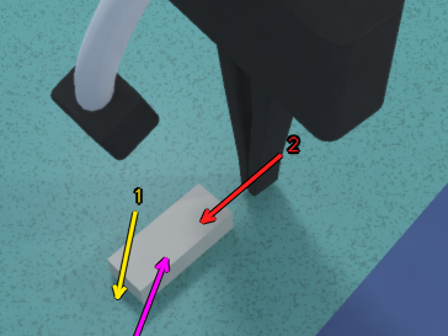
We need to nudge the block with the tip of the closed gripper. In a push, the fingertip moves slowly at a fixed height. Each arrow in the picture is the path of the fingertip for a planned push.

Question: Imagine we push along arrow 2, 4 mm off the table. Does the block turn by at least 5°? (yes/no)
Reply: no
